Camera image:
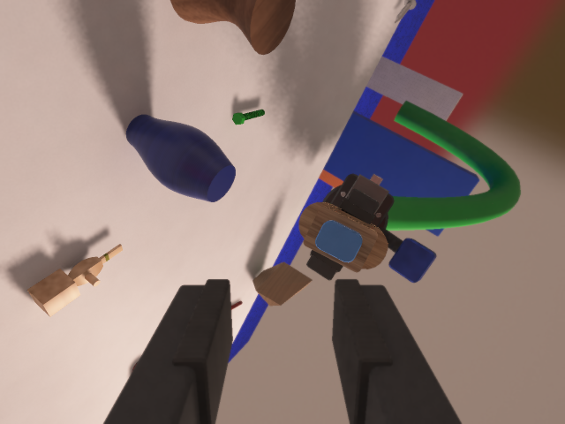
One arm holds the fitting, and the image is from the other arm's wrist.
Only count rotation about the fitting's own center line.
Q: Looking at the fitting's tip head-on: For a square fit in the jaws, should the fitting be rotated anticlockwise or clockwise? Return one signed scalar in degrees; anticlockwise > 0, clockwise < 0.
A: -5.1
